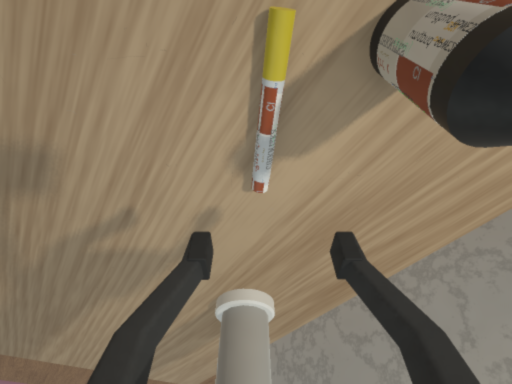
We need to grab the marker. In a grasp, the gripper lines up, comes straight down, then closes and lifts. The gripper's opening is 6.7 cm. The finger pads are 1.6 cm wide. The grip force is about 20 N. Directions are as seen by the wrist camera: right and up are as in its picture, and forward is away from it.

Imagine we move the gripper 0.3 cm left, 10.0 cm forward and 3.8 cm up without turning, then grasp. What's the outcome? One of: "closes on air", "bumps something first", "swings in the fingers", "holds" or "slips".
holds
